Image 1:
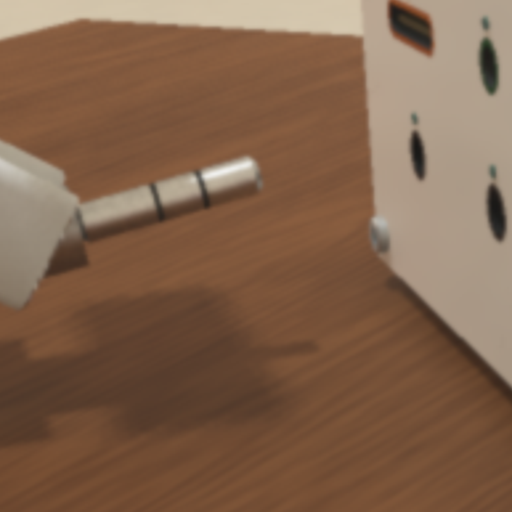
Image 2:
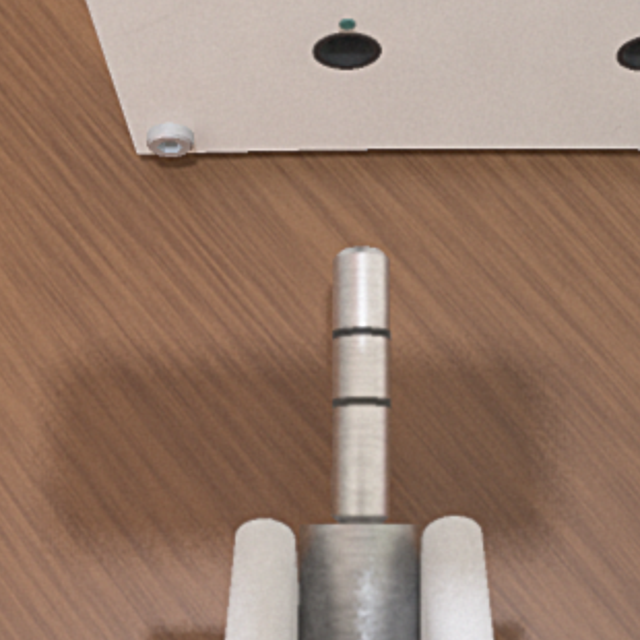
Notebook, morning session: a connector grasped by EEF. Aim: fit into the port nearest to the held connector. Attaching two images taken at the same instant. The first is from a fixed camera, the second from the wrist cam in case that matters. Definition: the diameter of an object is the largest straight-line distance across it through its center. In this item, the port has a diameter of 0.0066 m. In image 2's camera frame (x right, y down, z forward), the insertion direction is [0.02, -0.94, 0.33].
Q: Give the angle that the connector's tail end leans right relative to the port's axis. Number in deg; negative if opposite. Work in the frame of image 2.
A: -1
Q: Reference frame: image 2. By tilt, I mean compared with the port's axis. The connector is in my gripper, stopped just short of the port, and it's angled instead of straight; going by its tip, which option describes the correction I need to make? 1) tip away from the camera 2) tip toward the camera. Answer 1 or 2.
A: 1
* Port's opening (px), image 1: (418, 155)
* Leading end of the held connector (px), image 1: (258, 173)
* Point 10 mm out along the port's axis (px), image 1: (359, 163)
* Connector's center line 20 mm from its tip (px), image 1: (138, 208)
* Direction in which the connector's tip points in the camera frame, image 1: [0.95, -0.28, 0.13]
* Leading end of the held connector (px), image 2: (361, 251)
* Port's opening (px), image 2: (347, 51)
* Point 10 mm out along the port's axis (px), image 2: (349, 121)
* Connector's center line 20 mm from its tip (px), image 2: (361, 431)
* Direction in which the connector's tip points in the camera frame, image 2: [0.02, -0.98, 0.19]
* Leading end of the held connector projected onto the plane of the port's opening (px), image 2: (353, 47)
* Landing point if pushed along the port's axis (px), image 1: (419, 151)
